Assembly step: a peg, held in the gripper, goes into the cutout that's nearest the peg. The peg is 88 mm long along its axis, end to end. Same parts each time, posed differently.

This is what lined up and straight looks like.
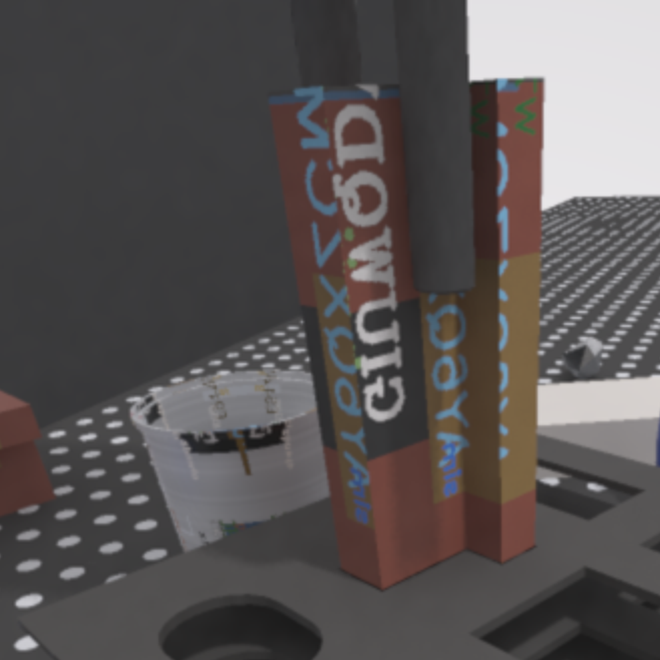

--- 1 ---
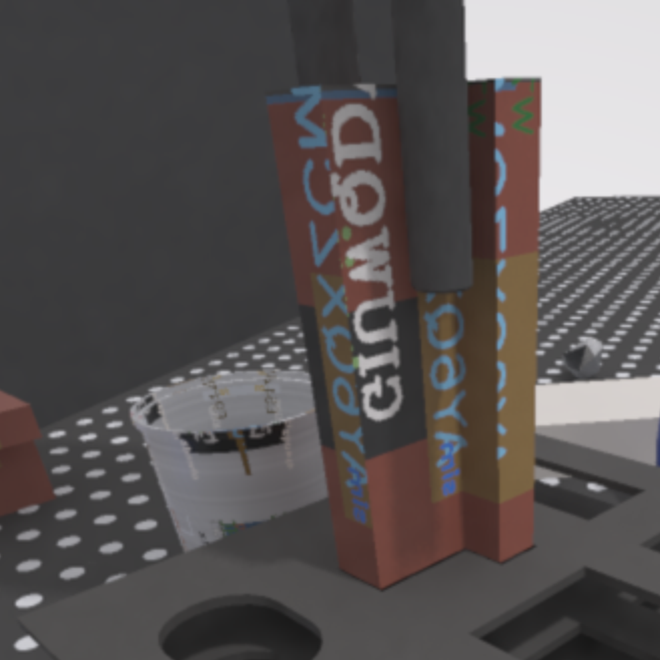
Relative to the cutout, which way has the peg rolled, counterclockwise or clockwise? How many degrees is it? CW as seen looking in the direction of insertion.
0 deg
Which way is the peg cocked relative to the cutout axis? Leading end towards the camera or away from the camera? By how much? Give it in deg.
0 deg
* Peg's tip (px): (421, 549)

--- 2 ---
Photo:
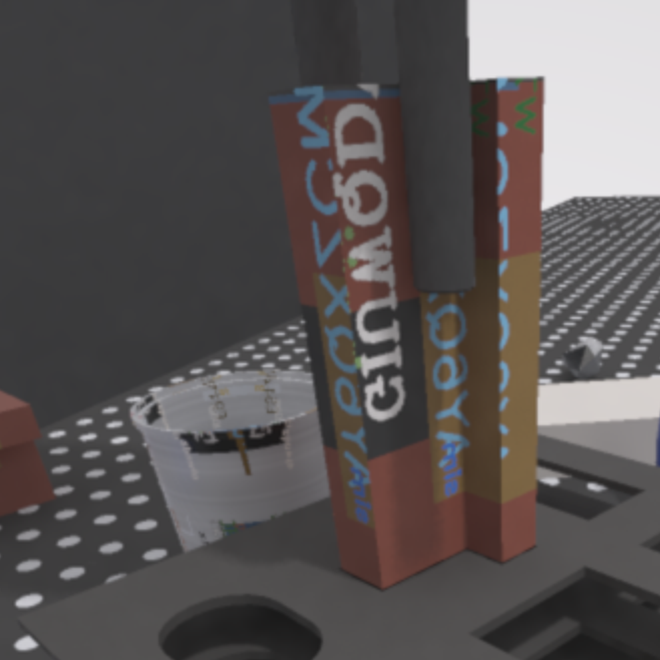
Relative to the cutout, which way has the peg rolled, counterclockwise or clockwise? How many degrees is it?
0 deg
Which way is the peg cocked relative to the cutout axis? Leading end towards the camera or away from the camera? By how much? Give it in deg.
0 deg
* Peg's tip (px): (423, 549)

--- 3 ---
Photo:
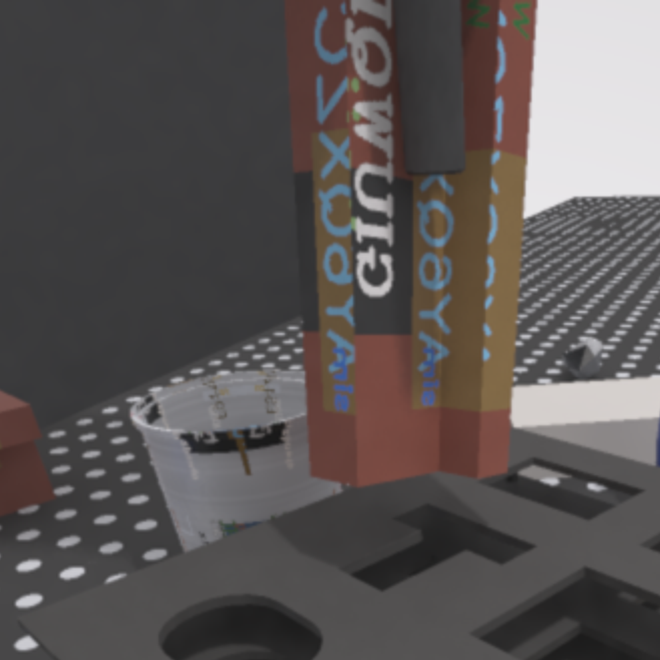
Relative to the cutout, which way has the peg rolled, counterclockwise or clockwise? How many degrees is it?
7 deg counterclockwise
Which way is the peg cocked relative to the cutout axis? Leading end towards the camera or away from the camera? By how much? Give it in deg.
10 deg towards
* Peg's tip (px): (393, 470)

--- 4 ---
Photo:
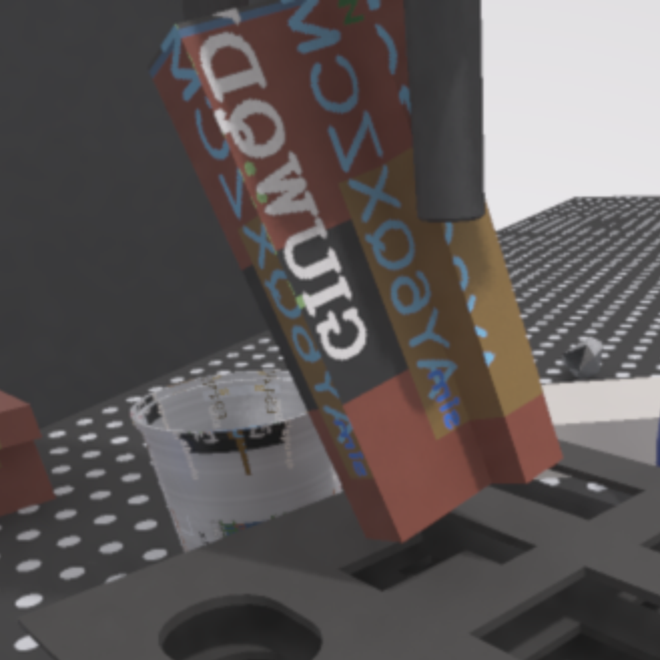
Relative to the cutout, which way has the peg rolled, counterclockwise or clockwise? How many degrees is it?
3 deg clockwise
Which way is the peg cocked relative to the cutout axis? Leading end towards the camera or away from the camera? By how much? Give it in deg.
6 deg towards
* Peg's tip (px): (447, 498)

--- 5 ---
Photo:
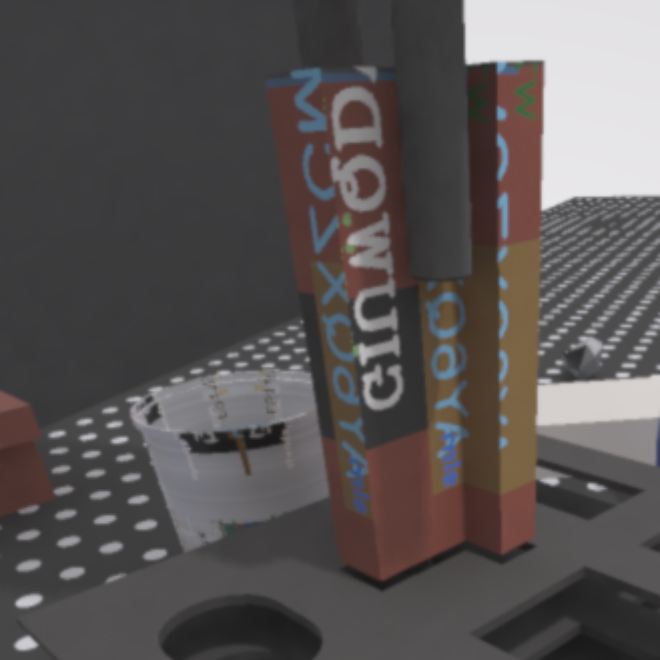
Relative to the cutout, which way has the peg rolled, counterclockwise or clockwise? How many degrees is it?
0 deg
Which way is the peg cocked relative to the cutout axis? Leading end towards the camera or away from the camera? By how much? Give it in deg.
0 deg
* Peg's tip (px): (421, 541)
